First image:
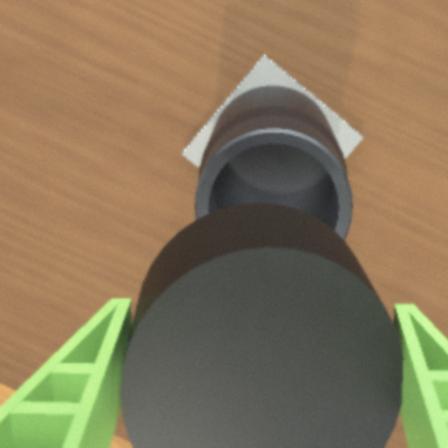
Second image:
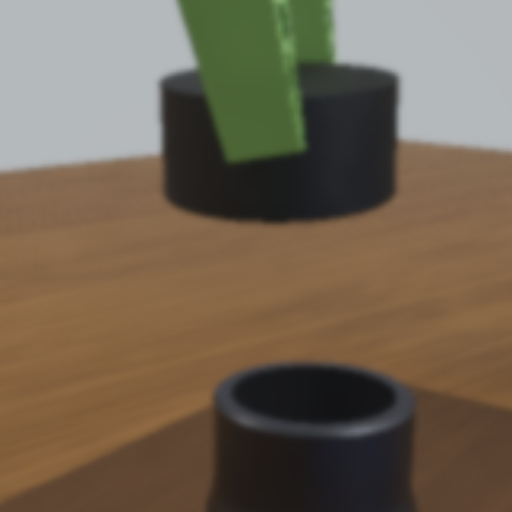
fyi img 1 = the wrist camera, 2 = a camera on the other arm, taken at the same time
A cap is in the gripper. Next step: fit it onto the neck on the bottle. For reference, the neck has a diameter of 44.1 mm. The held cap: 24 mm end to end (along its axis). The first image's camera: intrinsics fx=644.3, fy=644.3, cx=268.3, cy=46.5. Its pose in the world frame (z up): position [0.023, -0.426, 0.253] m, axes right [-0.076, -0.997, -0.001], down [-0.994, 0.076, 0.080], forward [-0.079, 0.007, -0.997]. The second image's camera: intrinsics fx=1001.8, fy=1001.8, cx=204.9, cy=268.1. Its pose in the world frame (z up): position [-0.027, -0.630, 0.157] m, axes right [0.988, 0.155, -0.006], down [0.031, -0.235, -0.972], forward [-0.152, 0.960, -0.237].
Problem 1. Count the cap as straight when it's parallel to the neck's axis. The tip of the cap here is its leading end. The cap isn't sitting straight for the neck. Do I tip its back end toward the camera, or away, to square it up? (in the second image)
Away
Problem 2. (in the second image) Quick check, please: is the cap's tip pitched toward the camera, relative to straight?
No
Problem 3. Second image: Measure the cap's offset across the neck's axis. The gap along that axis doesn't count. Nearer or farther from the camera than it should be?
farther
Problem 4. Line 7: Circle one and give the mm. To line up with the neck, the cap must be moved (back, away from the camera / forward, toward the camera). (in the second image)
Forward, toward the camera, 5 mm
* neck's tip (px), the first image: (273, 207)
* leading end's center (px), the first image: (255, 317)
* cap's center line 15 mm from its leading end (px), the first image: (261, 356)
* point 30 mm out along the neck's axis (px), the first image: (274, 250)
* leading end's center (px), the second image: (278, 191)
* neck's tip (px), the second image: (313, 392)
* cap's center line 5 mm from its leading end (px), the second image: (278, 168)
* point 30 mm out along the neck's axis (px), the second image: (316, 258)
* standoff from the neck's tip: 43 mm
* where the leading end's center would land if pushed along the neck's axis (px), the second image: (276, 383)
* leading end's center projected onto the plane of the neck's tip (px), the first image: (258, 239)
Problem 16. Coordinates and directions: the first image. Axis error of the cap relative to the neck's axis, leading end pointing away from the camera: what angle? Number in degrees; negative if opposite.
0
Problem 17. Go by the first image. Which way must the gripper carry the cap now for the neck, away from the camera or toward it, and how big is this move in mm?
Toward the camera, 9 mm.
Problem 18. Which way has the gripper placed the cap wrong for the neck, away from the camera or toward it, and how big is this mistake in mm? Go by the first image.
Away from the camera, 9 mm.
